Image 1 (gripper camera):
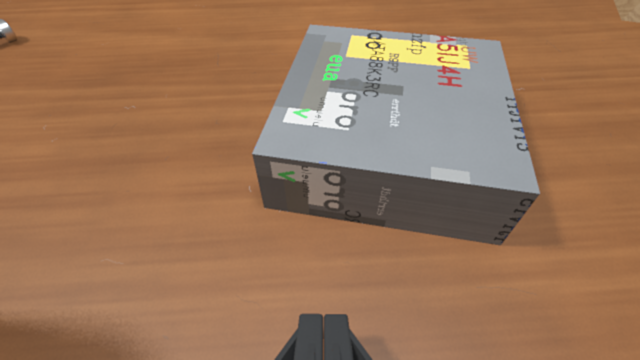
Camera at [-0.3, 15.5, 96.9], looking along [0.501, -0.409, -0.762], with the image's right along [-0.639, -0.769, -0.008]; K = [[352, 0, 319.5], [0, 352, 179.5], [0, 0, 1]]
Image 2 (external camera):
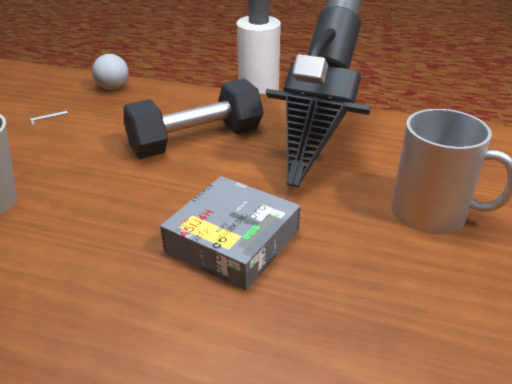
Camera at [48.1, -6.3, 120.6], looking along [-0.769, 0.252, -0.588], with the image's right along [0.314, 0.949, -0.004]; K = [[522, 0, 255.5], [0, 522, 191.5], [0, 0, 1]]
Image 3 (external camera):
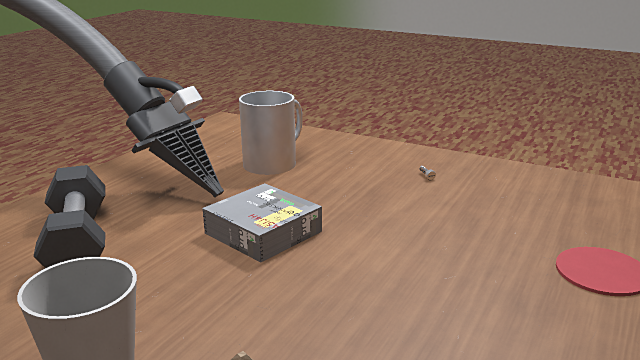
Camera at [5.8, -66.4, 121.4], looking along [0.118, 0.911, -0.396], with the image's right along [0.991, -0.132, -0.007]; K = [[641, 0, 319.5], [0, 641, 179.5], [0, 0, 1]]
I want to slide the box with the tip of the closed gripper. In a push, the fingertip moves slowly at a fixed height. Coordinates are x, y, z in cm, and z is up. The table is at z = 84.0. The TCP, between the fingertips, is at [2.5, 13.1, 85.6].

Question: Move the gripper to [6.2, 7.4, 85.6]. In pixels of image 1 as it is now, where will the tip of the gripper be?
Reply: [369, 169]

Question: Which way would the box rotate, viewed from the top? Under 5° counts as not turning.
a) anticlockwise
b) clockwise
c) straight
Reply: c
